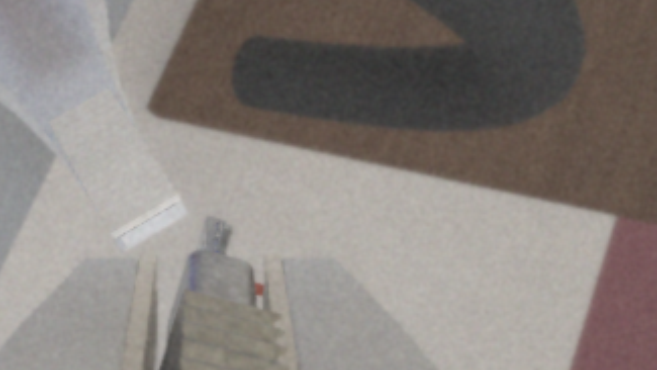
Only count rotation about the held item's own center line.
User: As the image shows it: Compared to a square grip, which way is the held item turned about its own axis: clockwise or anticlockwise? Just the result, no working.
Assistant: Clockwise
